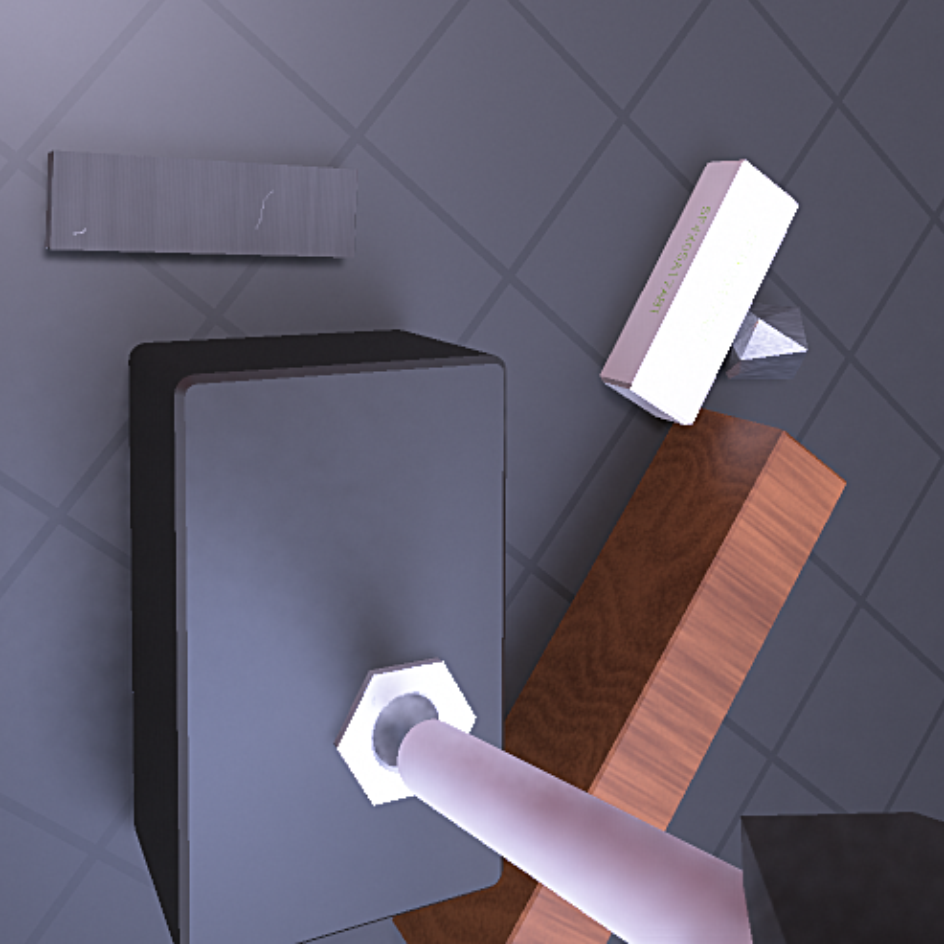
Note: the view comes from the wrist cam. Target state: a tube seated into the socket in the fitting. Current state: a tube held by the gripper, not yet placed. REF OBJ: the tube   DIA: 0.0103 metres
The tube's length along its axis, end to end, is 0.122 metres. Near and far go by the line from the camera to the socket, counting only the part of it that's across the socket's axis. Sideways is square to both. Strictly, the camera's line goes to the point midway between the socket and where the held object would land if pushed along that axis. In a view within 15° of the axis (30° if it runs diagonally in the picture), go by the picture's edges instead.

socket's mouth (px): (408, 732)
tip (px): (431, 758)
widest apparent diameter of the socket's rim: 78 px
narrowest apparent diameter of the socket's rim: 62 px
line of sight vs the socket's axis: 36 degrees
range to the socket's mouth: 17.5 cm
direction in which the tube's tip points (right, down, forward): [-0.39, 0.18, 0.90]
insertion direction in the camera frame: [-0.41, -0.05, 0.91]
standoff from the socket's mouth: 9.4 mm
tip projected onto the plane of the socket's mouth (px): (404, 728)

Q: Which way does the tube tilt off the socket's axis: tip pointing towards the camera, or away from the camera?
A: away

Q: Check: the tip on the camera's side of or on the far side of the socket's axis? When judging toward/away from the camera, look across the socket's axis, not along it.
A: camera's side

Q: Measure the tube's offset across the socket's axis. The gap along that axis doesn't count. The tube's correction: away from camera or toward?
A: Away from the camera.
